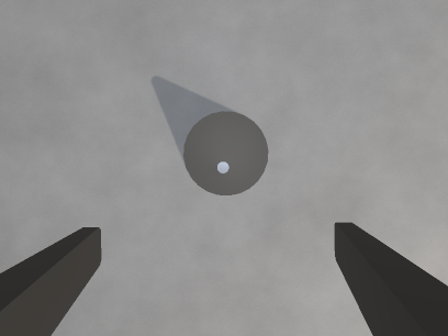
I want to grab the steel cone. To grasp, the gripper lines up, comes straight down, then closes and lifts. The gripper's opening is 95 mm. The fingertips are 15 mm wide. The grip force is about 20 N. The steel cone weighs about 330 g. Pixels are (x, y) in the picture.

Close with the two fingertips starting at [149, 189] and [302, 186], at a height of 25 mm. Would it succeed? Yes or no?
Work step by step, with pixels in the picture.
Way in: clear.
The fingers overlap it by 8 mm from their tips.
They meet a corner or a slope.
That's too steep for friction to hold.
Answer: No
